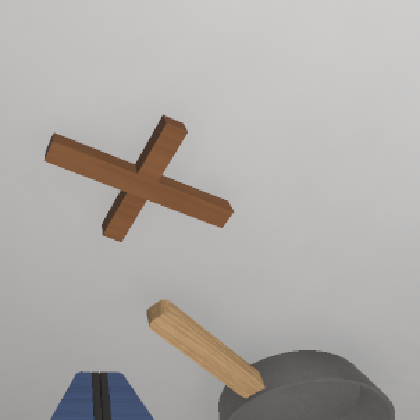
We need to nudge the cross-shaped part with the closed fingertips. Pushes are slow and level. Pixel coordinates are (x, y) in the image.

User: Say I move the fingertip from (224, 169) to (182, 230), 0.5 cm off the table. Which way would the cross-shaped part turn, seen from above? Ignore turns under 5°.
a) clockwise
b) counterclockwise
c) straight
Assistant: a
